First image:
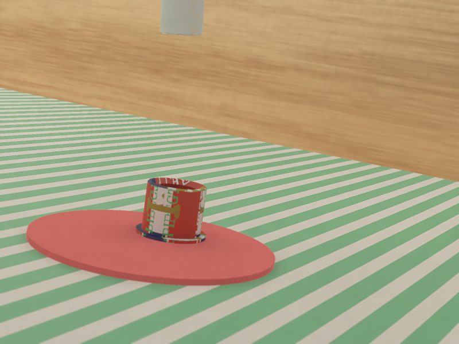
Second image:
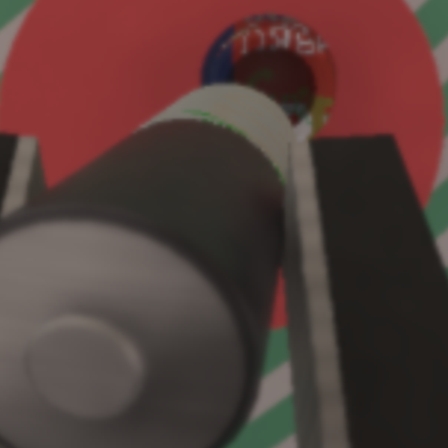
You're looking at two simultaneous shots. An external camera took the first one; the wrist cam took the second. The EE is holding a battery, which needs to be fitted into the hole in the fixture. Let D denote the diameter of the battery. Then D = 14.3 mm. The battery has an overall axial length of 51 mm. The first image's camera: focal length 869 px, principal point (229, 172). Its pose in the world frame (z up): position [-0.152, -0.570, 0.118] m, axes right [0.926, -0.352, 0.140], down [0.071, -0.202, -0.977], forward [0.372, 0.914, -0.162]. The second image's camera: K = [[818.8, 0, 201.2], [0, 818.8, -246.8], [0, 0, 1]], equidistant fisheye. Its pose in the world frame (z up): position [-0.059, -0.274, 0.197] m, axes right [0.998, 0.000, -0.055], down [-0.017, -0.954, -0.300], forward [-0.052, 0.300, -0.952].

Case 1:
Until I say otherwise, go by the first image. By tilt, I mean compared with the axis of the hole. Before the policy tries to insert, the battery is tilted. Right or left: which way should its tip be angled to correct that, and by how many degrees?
Left, 4.6 degrees
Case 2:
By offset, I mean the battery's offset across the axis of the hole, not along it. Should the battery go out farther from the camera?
Yes
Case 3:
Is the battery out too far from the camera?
No
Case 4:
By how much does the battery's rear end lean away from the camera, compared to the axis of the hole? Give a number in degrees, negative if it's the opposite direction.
-2.0
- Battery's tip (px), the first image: (181, 34)
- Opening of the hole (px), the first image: (177, 183)
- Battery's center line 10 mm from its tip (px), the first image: (182, 3)
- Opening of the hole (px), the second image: (271, 90)
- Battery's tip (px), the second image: (226, 152)
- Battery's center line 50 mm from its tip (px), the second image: (89, 359)
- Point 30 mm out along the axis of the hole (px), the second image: (278, 115)
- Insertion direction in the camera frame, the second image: [0.05, 0.30, 0.95]
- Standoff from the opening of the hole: 51.3 mm
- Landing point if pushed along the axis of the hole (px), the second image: (234, 96)
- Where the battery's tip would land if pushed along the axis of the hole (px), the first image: (161, 183)
